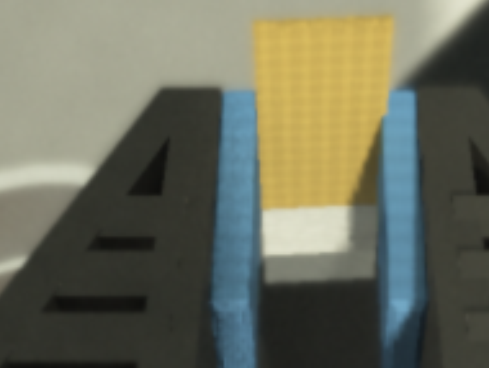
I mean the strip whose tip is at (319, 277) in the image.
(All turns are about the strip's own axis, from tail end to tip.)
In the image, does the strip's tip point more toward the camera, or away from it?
Away
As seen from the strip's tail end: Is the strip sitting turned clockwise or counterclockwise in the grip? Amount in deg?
Counterclockwise, 3.6°
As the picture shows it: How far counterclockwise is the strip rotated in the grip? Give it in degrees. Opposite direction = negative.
+3.6
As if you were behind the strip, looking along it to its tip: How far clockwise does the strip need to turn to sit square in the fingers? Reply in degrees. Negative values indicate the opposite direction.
+3.6
